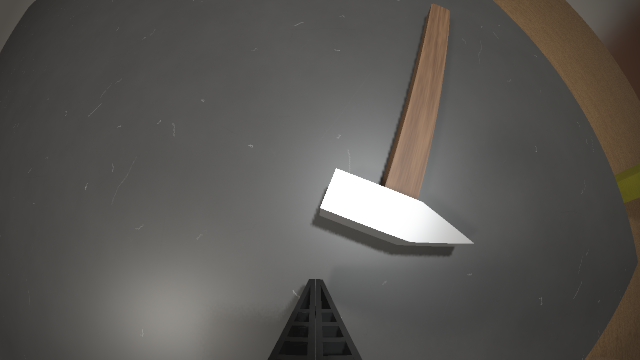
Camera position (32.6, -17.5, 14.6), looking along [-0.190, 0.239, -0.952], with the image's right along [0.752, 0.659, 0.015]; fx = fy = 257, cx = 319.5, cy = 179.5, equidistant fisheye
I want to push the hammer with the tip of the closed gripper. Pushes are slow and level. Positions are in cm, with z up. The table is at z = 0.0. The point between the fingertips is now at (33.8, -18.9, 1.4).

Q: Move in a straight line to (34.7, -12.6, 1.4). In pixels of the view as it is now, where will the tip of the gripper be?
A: (404, 214)

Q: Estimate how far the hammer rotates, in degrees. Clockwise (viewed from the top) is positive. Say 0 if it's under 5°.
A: -9

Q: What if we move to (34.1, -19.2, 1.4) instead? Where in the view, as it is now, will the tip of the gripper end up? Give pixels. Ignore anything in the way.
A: (316, 301)
